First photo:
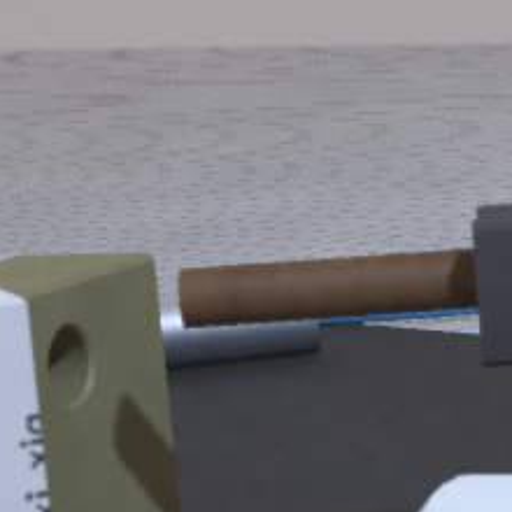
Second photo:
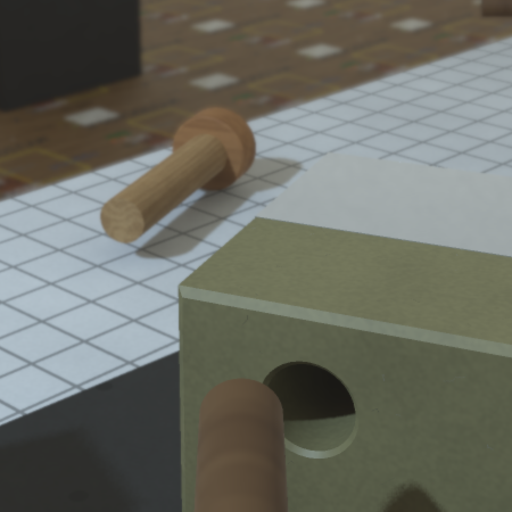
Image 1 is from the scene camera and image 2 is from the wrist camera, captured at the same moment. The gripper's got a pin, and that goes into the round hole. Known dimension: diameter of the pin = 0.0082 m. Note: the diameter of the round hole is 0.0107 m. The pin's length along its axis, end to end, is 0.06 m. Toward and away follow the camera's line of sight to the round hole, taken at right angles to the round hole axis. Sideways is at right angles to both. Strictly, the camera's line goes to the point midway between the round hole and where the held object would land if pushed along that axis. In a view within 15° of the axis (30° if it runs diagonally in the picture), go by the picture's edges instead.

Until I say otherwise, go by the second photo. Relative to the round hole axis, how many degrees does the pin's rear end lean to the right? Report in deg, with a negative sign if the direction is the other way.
20
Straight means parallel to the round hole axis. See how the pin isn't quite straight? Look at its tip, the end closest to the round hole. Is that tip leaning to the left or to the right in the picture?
Left
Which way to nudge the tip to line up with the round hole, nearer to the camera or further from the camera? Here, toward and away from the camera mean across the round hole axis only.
further
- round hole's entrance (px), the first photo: (71, 365)
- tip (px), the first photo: (183, 298)
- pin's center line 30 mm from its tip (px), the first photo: (403, 283)
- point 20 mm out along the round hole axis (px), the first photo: (196, 364)
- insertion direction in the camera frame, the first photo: [-0.92, 0.02, 0.40]
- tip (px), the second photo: (241, 415)
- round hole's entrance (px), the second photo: (308, 410)
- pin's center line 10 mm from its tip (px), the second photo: (241, 470)
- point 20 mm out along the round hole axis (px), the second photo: (236, 501)
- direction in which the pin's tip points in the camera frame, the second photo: [0.00, -0.36, 0.93]
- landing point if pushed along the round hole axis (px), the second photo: (309, 336)
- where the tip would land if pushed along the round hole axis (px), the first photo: (64, 300)
